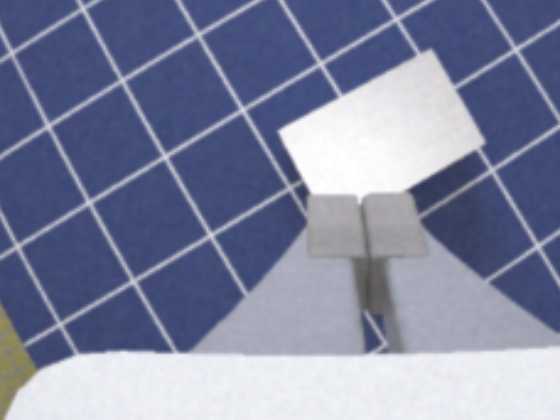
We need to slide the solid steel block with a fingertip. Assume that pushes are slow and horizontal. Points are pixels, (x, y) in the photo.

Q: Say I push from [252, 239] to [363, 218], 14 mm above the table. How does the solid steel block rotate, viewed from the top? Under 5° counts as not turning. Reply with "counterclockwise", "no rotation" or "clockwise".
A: counterclockwise
